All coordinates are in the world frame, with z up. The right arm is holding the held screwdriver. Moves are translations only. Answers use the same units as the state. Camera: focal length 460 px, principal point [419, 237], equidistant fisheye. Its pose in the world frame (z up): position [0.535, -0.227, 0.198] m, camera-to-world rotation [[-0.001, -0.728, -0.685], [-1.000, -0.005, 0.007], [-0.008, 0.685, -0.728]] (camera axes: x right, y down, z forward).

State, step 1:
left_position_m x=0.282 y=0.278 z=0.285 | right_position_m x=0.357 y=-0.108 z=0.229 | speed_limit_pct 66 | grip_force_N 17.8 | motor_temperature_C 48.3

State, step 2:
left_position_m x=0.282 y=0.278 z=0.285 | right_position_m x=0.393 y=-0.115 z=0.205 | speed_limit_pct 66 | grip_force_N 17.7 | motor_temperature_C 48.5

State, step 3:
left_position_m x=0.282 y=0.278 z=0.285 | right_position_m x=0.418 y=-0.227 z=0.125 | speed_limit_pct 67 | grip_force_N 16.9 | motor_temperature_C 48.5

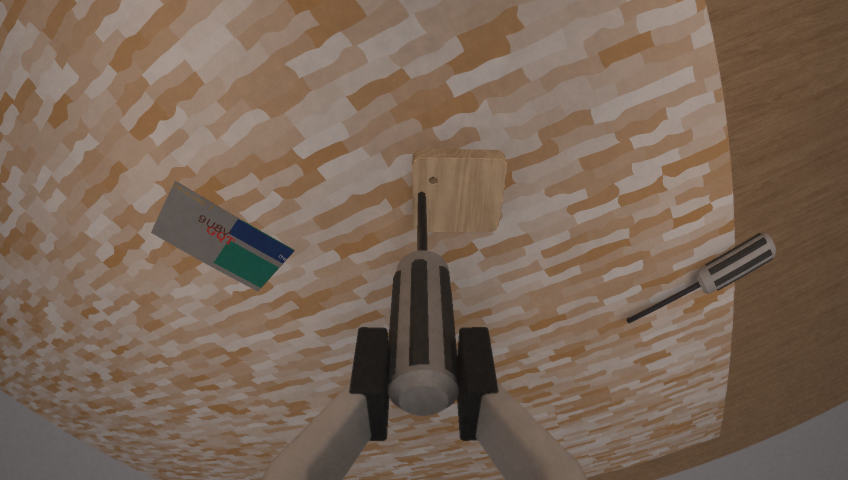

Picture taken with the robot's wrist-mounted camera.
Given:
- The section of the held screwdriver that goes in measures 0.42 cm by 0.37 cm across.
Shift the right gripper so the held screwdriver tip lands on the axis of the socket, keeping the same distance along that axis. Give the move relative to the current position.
x=0.000 y=-0.006 z=0.000
